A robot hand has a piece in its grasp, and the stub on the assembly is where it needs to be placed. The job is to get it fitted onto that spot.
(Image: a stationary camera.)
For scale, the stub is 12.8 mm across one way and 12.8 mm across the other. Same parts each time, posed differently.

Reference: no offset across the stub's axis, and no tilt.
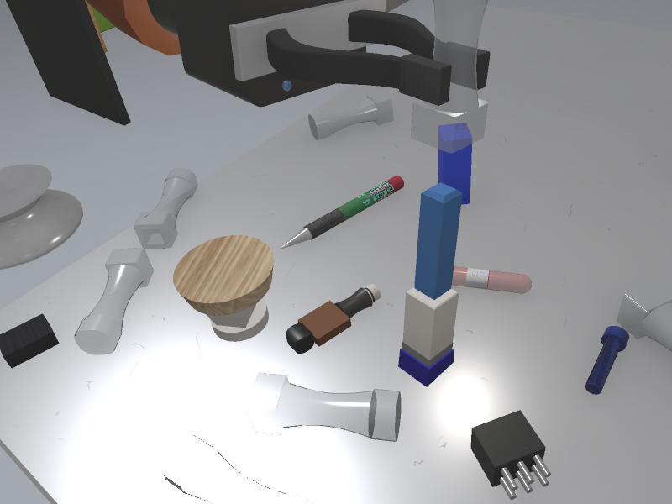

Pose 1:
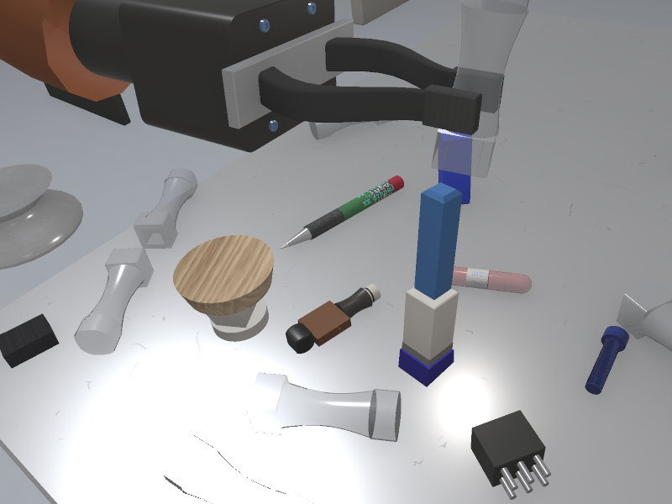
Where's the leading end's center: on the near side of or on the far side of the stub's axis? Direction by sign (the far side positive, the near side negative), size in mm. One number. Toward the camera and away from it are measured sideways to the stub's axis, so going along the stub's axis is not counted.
-8.5
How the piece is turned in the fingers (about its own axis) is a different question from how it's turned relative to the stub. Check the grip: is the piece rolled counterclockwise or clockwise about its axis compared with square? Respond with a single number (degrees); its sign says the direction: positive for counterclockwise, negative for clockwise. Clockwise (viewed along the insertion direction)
16
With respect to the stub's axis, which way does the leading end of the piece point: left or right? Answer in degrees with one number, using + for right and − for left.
-5
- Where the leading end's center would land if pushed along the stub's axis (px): (456, 200)
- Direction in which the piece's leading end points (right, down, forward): [-0.09, 0.82, 0.57]

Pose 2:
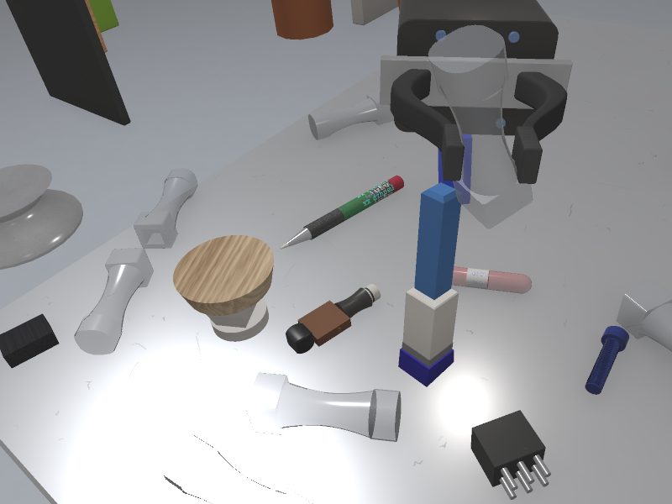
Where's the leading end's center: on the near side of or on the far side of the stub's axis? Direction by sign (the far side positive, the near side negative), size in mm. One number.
-14.8
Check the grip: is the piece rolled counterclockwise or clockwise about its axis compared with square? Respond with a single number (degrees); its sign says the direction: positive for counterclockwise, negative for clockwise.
33
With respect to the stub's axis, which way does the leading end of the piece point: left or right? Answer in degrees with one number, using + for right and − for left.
14
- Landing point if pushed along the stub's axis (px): (492, 211)
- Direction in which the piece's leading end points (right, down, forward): [0.31, 0.59, 0.75]

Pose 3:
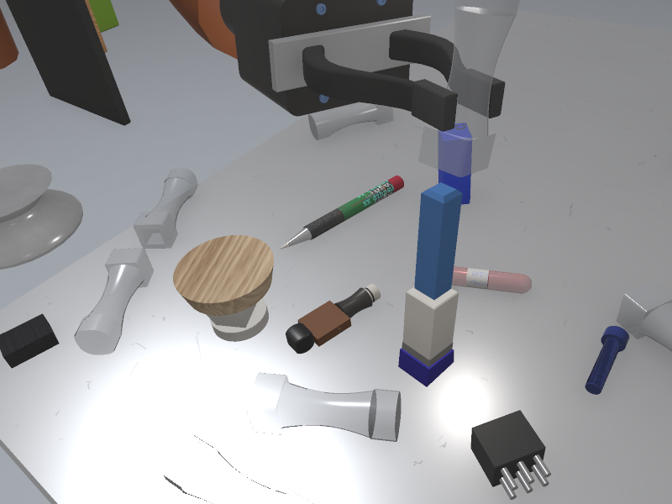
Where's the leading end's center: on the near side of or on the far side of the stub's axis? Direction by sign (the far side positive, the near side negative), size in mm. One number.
-2.3
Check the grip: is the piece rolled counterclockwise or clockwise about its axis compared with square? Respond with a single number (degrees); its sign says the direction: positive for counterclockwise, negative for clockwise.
15
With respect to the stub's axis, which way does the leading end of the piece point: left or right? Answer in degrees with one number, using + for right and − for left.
-5
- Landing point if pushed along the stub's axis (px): (450, 192)
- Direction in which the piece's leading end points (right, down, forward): [-0.11, 0.87, 0.48]

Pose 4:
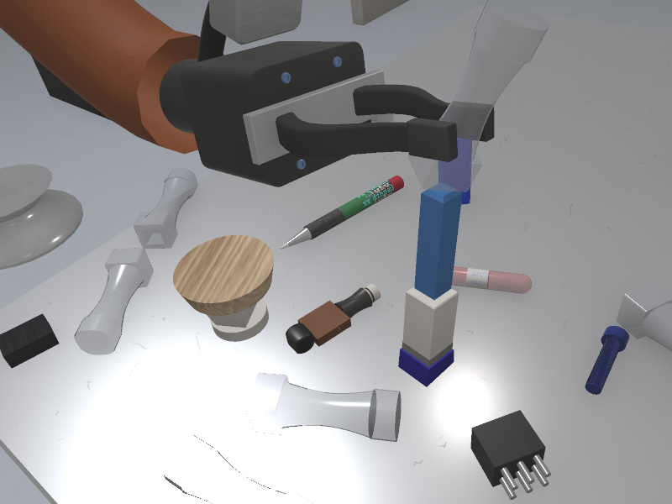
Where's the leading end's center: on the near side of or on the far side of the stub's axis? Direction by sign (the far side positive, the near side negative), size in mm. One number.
0.9
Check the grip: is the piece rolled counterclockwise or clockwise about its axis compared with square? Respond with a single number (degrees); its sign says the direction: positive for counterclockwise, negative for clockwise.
-31
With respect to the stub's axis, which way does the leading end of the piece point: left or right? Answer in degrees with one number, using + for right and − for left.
-18
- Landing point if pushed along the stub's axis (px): (435, 187)
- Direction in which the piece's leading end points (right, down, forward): [-0.29, 0.68, 0.67]

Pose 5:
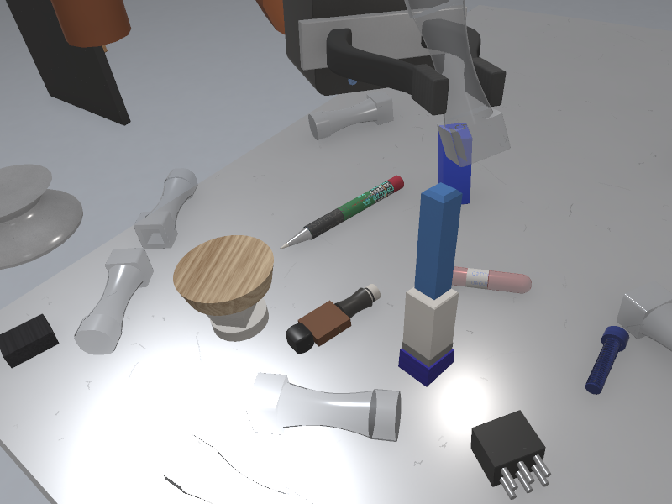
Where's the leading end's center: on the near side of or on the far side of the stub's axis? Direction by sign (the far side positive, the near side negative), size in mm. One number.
4.9
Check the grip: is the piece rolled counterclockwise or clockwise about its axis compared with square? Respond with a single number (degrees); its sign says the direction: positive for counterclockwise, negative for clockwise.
-11
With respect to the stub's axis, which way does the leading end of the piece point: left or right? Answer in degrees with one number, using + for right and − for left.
21
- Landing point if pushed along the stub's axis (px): (473, 186)
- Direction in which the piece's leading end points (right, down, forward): [0.34, 0.86, 0.39]

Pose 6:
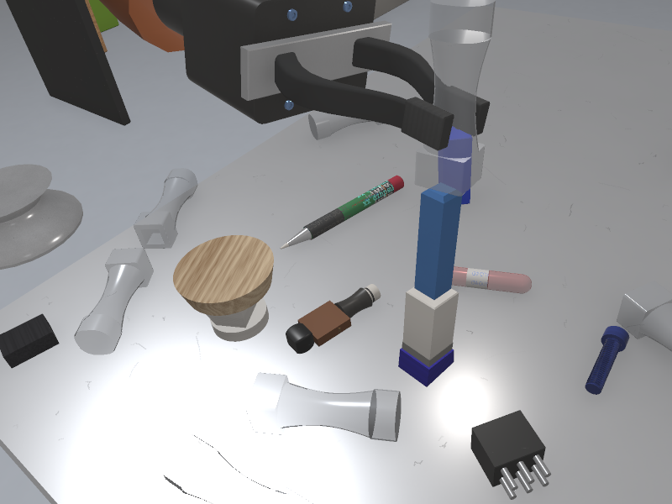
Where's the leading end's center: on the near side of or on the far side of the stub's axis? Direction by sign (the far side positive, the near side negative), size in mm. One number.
-0.4
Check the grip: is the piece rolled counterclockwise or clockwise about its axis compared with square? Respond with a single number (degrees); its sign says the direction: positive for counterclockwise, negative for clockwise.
13
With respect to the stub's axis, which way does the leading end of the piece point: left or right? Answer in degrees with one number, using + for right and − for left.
1
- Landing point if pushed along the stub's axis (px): (447, 190)
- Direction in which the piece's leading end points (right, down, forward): [0.02, 0.84, 0.54]

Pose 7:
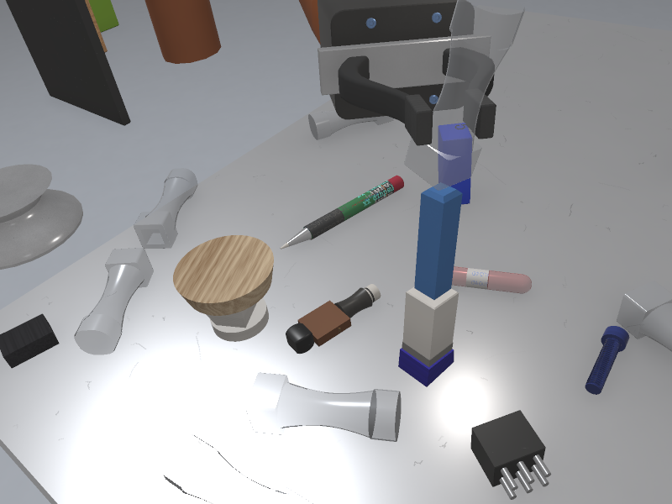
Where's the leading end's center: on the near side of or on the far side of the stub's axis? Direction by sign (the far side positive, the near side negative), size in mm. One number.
3.0
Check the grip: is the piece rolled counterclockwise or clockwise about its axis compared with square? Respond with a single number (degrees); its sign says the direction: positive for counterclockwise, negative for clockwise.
30
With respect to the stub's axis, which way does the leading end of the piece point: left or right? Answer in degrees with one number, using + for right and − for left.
-11
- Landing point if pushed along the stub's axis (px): (436, 185)
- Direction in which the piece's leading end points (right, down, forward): [-0.16, 0.73, 0.67]
